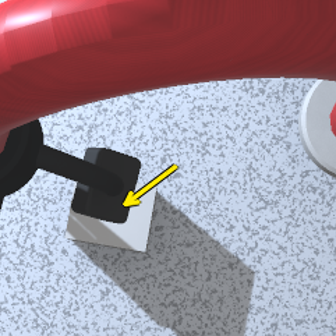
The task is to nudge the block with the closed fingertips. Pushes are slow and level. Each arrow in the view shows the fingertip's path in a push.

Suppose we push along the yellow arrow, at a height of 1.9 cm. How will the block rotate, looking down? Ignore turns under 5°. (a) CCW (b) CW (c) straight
b
